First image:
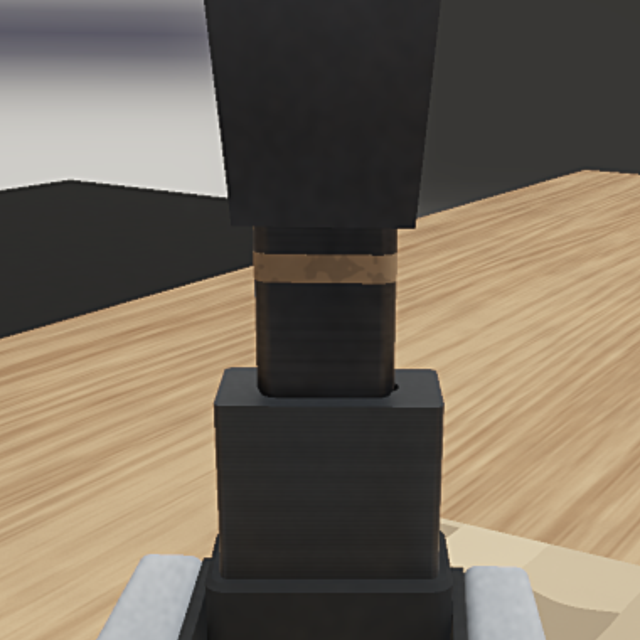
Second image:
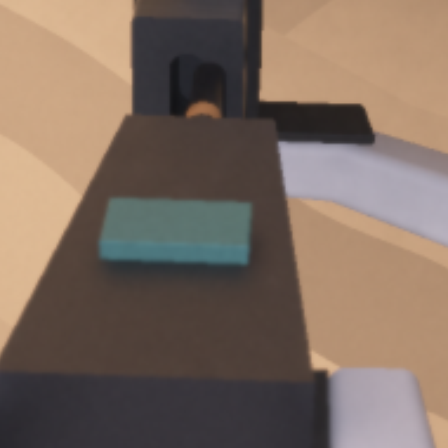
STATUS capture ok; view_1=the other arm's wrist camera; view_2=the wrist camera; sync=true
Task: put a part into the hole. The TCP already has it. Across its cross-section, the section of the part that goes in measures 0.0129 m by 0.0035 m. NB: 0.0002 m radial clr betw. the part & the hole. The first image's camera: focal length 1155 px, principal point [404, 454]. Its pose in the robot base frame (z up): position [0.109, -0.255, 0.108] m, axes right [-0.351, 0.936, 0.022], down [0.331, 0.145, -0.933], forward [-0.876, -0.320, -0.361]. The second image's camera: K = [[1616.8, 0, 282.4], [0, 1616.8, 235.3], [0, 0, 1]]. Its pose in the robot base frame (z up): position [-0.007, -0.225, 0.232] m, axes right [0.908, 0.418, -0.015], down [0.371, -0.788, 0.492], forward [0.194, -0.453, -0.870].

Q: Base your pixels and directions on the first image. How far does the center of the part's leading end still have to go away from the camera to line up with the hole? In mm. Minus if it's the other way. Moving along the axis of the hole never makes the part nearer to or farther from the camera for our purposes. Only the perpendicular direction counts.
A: 2
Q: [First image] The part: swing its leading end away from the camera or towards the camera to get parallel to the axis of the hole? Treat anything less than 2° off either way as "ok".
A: ok
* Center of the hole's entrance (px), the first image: [330, 386]
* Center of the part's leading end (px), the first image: [325, 392]
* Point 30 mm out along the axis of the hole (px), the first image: [329, 55]
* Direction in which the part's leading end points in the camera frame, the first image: [-0.02, 0.93, 0.36]
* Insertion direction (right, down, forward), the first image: [-0.02, 0.93, 0.37]
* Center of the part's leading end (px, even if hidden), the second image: [209, 114]
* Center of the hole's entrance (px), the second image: [187, 110]
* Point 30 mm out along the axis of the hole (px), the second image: [167, 249]
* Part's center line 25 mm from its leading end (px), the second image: [194, 228]
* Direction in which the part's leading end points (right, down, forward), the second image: [0.02, -0.49, 0.87]
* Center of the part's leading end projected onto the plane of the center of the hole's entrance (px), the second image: [210, 114]
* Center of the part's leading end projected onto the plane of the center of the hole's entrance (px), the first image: [325, 394]
